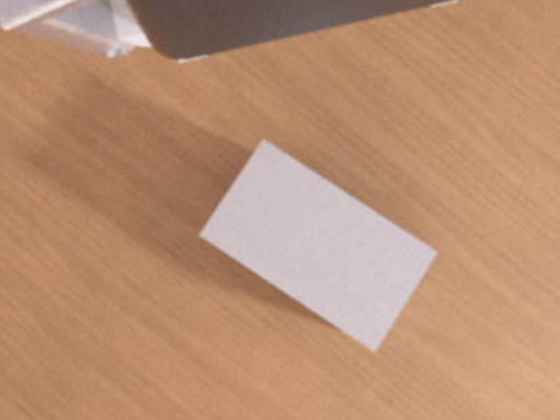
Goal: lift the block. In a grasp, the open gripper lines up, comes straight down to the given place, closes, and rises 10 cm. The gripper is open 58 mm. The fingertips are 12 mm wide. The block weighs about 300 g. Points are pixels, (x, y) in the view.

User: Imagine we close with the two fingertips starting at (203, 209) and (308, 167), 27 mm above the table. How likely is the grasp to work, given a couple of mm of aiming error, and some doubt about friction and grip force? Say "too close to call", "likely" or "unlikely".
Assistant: unlikely
